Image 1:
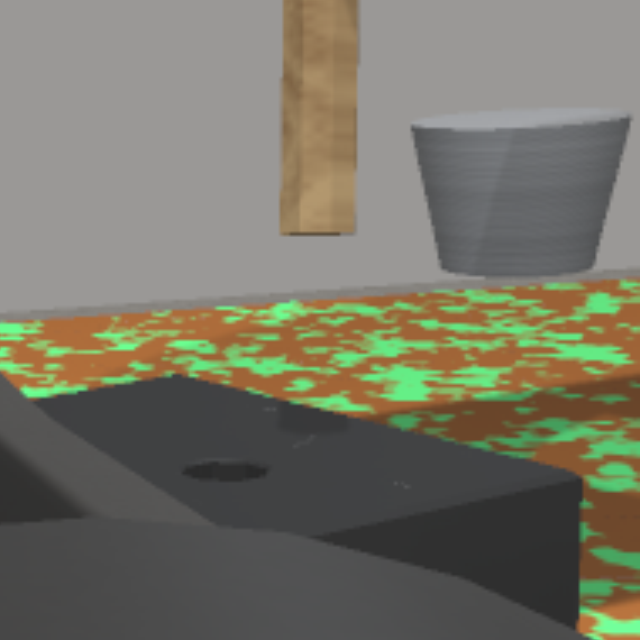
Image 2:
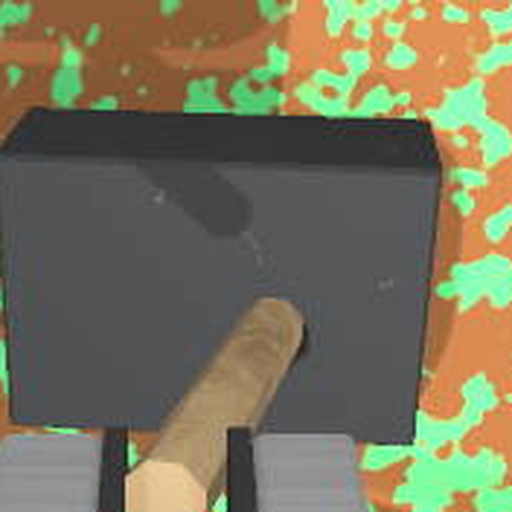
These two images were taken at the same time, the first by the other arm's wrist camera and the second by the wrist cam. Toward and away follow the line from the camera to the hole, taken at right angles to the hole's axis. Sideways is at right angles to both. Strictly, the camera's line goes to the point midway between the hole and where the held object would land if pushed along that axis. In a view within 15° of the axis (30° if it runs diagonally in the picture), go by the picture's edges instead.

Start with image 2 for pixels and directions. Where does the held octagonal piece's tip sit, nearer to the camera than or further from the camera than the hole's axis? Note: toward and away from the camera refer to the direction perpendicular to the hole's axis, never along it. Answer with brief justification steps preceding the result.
Image 2: leading end at (273, 326), hole at (278, 340)
Image 1: leading end at (317, 233), hole at (224, 469)
Let g be the gap along the axis, d the offset away from image 2's camera, and s the offset to the right in image 2
s ≈ -0.9 mm
In image 2 it looks -1.8 mm out along the axis: 0.42 g + 0.91 d = -1.8
In image 1 it looks 27.4 mm out along the axis: 0.96 g - 0.16 d - 0.21 s = 27.4
Solving: g = 26.0 mm, d = -14.0 mm
Final answer: nearer
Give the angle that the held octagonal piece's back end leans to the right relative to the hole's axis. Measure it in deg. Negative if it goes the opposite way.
-8
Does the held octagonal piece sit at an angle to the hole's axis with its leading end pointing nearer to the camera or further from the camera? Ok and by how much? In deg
8° further
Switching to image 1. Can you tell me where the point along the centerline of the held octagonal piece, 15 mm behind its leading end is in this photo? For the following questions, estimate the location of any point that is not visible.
(319, 104)
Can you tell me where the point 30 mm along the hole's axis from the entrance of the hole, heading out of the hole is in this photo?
(221, 213)
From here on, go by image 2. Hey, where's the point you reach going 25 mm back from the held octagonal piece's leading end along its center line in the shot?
(238, 382)
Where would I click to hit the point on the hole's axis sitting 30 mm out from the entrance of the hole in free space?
(271, 430)
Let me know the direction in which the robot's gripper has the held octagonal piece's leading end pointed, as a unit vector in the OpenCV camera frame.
[0.23, -0.31, 0.92]
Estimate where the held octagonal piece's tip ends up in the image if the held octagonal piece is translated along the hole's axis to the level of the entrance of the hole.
(278, 258)
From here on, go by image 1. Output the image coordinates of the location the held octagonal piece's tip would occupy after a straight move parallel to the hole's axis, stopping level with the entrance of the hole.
(317, 449)
